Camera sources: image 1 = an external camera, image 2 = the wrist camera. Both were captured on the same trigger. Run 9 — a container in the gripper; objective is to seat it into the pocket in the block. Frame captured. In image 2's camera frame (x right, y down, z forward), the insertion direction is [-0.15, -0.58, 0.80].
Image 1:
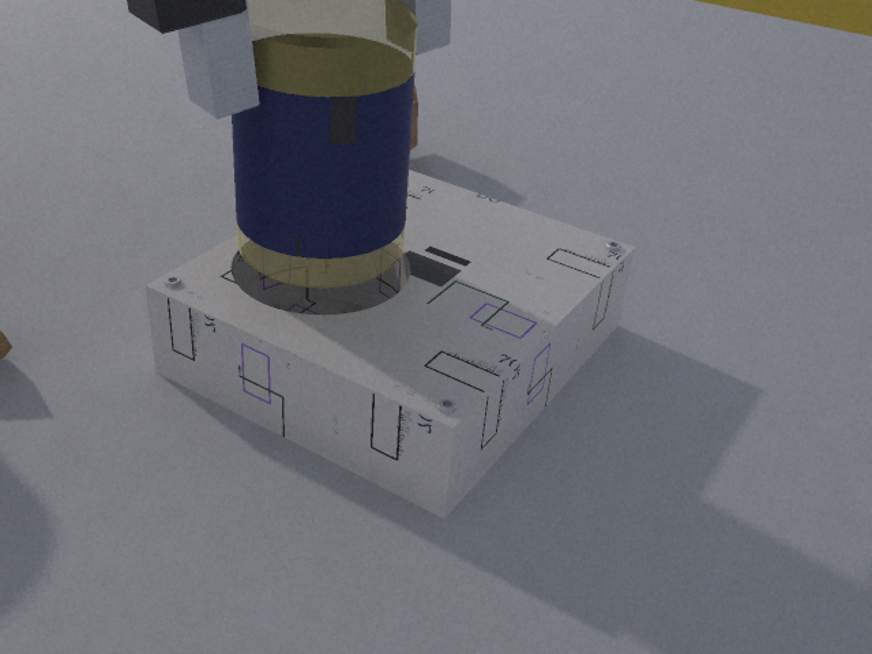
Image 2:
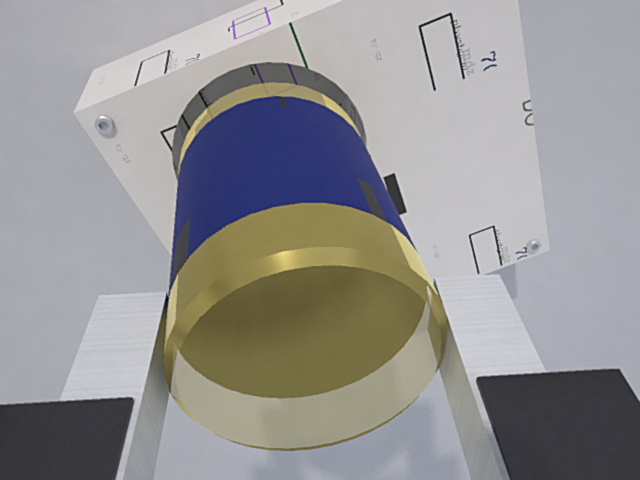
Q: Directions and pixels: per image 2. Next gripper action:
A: It's lined up and straight, so push it straight in.

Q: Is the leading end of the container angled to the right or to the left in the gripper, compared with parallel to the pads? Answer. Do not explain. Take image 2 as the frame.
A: left
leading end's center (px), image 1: (321, 247)
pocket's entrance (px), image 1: (321, 265)
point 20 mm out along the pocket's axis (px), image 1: (322, 207)
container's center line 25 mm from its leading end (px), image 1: (322, 173)
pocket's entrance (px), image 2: (271, 158)
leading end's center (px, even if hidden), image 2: (273, 168)
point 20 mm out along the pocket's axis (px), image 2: (278, 195)
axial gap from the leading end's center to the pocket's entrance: 6.3 mm
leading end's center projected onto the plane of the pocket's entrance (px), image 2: (271, 157)
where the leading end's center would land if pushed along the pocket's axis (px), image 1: (321, 265)
